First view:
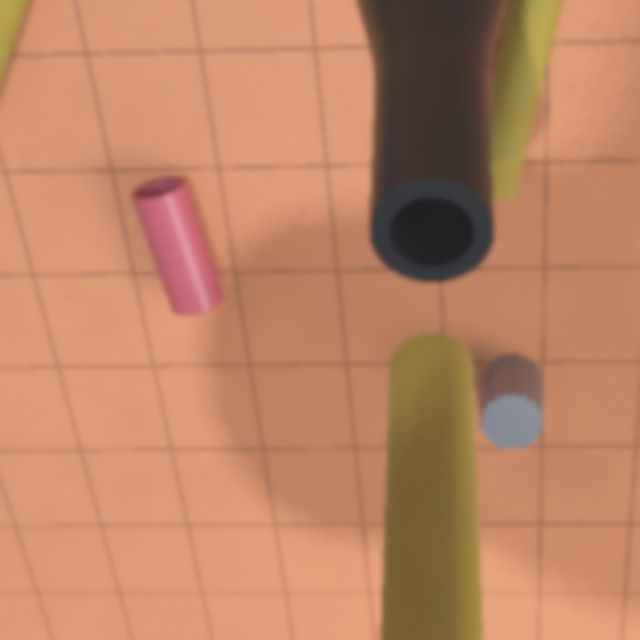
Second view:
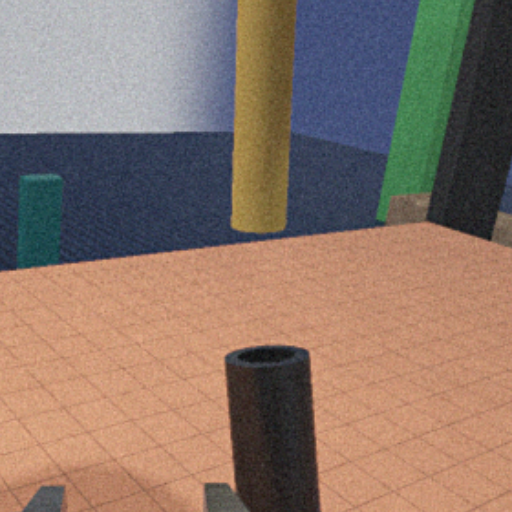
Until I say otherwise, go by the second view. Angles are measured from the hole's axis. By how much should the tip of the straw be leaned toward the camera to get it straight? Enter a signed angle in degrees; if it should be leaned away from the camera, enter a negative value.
8°
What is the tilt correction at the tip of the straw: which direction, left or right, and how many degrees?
Right, 6°
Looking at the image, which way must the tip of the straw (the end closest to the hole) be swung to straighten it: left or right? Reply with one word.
right
